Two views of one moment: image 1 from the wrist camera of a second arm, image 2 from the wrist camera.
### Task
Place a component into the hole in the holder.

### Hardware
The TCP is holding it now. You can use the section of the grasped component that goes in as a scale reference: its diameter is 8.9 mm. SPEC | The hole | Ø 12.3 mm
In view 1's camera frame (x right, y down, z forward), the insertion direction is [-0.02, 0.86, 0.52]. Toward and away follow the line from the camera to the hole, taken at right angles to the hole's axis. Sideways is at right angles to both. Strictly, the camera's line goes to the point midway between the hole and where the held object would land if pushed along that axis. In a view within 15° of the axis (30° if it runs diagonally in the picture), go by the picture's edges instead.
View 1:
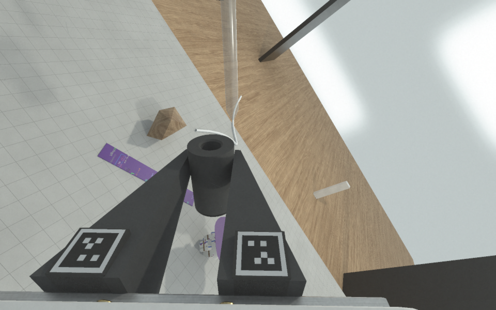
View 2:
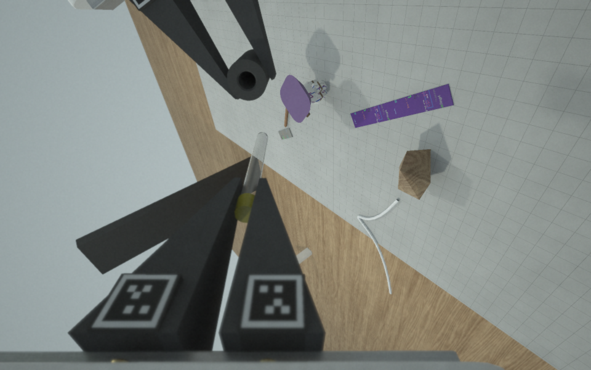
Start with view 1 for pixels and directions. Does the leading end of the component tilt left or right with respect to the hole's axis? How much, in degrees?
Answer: right, 1.3°
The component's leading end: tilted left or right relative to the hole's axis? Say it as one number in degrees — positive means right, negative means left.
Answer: +1.3
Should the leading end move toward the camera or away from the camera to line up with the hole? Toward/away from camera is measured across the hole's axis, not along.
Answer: toward
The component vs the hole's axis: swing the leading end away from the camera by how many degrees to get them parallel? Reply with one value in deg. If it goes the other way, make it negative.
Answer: +0.5
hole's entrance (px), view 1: (210, 144)
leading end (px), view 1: (232, 119)
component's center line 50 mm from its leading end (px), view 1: (229, 45)
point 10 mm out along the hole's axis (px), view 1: (209, 129)
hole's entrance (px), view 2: (246, 80)
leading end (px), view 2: (263, 133)
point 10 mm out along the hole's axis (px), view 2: (244, 84)
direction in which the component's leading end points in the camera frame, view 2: [-0.01, -0.56, 0.83]
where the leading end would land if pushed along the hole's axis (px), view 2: (263, 133)
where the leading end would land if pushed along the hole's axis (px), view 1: (232, 119)
